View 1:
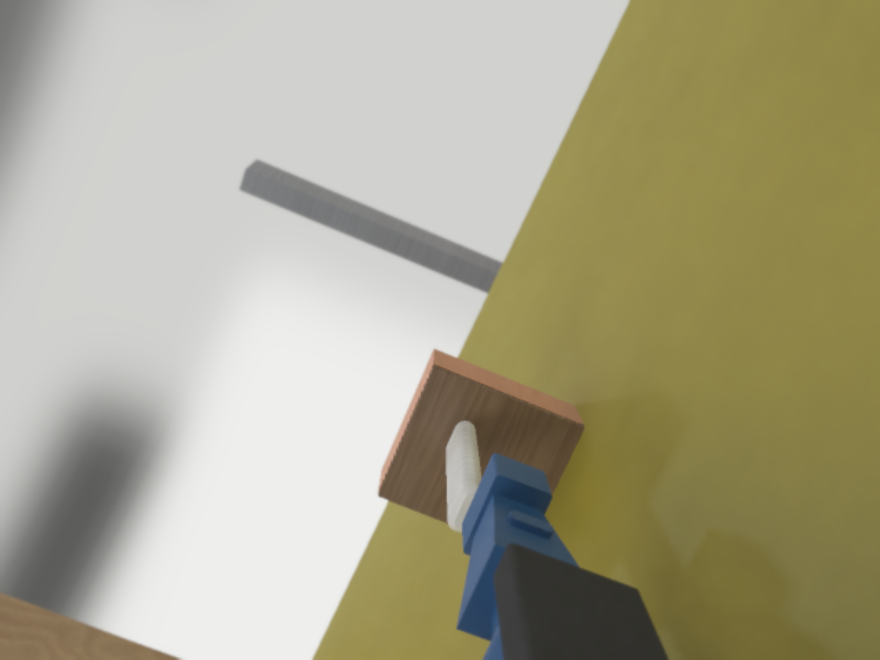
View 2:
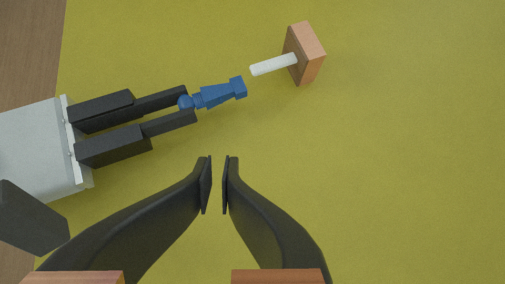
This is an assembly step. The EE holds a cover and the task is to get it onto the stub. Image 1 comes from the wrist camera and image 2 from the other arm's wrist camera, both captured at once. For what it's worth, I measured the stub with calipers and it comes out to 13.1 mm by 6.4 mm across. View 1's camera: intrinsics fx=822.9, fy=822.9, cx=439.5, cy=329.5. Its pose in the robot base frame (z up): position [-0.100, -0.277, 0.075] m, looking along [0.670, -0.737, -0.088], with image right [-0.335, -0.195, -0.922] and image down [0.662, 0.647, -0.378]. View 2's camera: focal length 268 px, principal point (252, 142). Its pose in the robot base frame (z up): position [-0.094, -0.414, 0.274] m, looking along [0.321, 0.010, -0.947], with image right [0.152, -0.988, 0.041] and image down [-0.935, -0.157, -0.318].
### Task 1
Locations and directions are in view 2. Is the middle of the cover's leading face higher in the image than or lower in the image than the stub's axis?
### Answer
Lower

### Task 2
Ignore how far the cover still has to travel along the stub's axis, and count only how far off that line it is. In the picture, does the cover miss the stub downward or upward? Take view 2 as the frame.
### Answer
It misses downward in the picture.

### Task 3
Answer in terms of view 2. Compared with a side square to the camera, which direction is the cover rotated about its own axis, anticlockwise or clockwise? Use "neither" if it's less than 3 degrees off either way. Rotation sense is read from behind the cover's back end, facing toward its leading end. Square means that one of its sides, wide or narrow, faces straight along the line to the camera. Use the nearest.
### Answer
Anticlockwise

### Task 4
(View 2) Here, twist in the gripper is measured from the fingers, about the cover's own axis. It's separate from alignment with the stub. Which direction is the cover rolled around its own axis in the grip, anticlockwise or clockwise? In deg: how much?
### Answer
0 degrees
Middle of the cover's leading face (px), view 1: (503, 499)
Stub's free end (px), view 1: (465, 511)
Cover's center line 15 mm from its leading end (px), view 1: (508, 529)
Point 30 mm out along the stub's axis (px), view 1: (470, 573)
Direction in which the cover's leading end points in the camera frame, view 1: [0.00, -0.23, 0.97]
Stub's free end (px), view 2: (251, 71)
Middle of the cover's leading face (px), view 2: (244, 85)
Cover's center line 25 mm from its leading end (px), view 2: (221, 93)
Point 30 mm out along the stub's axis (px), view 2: (223, 80)
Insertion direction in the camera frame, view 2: [0.93, -0.34, 0.15]
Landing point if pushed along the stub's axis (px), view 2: (254, 82)
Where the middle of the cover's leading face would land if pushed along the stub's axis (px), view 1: (499, 478)
